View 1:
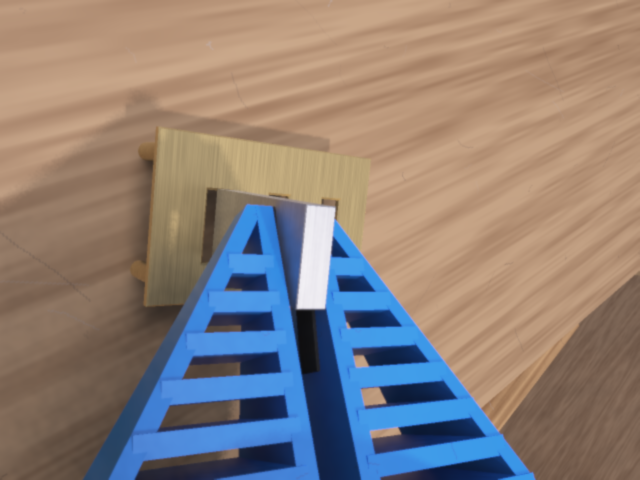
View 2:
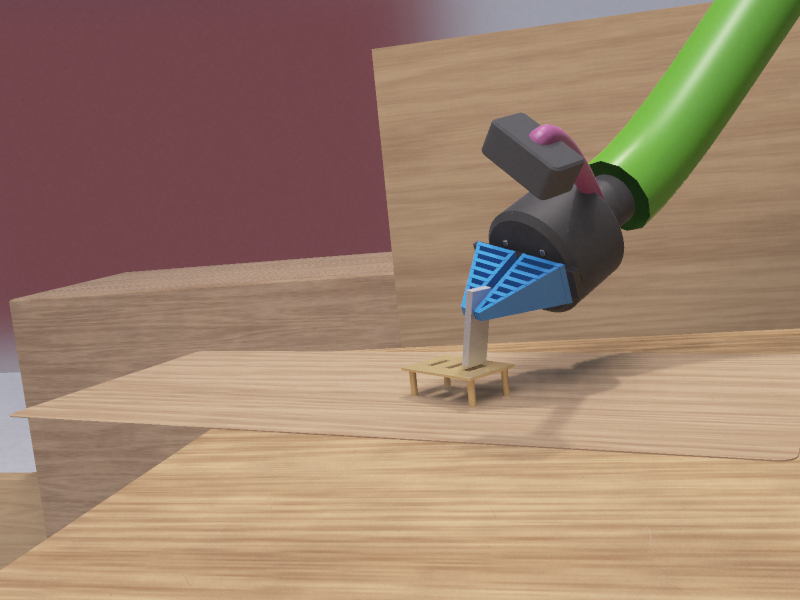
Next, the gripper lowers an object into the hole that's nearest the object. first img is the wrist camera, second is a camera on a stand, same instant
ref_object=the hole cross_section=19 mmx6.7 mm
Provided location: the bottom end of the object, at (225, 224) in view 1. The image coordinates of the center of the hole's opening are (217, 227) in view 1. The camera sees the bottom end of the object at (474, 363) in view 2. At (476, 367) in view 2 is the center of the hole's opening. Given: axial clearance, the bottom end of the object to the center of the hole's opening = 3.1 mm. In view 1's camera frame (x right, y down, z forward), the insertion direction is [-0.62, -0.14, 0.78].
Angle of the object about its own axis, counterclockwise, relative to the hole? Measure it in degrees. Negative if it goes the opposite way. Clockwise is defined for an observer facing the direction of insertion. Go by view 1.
0.0
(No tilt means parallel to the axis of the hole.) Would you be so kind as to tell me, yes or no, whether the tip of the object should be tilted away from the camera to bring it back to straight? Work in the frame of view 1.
No
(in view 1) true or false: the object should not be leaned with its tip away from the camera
true
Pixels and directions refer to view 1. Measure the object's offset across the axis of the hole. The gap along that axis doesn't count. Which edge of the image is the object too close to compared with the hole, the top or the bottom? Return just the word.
top
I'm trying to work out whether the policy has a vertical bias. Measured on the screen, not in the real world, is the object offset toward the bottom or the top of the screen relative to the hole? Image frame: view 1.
Top
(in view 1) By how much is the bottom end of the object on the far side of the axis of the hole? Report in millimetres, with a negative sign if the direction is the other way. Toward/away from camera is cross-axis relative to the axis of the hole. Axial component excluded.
+0.3
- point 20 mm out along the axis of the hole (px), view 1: (257, 237)
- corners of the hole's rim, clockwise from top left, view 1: (208, 189), (231, 191), (225, 262), (202, 263)
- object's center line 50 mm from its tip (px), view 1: (308, 255)
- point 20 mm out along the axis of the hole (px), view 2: (473, 339)
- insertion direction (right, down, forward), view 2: [0.10, 0.99, 0.14]
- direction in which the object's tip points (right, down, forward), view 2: [-0.04, 0.96, 0.29]
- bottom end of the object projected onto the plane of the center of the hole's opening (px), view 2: (474, 367)
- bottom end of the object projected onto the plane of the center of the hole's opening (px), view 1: (219, 223)
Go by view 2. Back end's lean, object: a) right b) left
a
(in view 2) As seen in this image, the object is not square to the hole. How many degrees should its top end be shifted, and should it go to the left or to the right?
8.2 degrees, to the left
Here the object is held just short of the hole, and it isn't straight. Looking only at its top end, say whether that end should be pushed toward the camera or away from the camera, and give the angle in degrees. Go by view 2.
Away from the camera, 8.4°
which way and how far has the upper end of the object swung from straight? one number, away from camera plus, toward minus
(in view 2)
-8.4°
